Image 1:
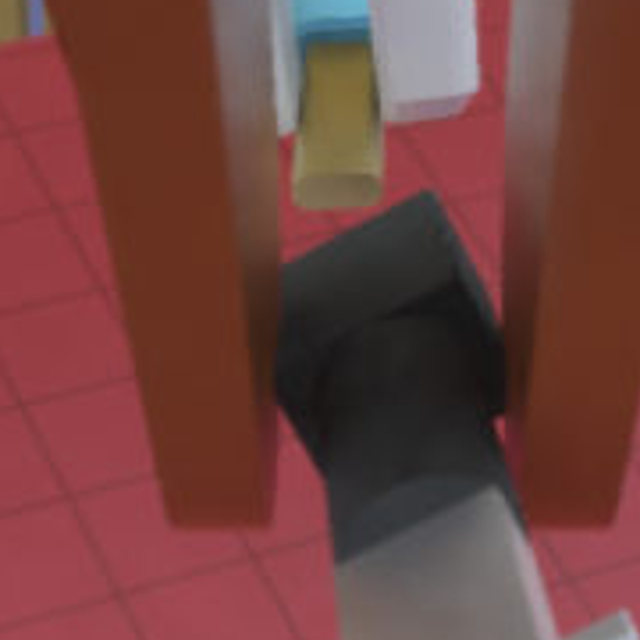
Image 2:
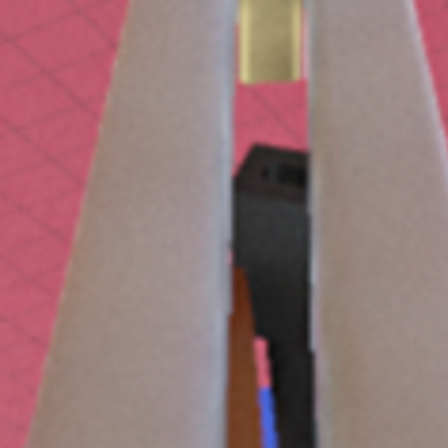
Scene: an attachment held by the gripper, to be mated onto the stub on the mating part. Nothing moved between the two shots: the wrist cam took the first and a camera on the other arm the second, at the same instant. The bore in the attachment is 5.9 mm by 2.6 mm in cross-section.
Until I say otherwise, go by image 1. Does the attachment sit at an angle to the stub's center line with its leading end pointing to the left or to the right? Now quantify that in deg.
Left, 4 degrees
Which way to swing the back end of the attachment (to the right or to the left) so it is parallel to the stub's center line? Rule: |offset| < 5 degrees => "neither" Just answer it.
neither
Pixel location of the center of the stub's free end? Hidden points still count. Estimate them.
(336, 191)
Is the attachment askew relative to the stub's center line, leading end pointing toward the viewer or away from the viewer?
Away
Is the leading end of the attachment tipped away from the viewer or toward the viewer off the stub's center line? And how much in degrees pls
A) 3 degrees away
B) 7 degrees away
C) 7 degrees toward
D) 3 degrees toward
B
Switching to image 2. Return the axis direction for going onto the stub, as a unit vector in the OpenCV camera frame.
[0.01, -0.84, -0.54]
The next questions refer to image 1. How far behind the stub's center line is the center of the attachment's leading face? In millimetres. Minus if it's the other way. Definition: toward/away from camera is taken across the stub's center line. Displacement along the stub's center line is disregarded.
0
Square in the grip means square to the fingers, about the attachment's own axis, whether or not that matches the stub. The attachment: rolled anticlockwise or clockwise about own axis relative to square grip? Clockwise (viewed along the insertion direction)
Anticlockwise
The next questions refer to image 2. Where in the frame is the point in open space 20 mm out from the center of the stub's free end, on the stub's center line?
(268, 241)
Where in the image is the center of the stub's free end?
(269, 73)
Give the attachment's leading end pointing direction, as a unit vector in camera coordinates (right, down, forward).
[-0.08, -0.89, -0.44]
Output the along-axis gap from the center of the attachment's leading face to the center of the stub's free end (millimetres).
13 mm
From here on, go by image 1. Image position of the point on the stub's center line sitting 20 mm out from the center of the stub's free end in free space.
(329, 342)
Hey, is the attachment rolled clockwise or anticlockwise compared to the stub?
Anticlockwise
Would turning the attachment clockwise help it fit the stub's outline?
Yes.
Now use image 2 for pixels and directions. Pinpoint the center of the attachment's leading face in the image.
(294, 175)
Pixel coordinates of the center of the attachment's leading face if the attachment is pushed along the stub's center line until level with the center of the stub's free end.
(296, 68)
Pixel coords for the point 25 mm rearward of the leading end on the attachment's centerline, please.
(313, 387)
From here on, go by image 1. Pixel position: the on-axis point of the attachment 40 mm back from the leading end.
(438, 590)
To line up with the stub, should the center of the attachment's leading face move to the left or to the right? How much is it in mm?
Left, 2 mm
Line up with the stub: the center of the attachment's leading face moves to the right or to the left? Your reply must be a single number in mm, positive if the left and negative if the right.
2
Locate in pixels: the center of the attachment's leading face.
(375, 288)
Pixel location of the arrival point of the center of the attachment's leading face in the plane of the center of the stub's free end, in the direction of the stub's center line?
(376, 198)
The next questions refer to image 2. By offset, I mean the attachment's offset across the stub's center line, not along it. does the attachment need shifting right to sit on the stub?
no
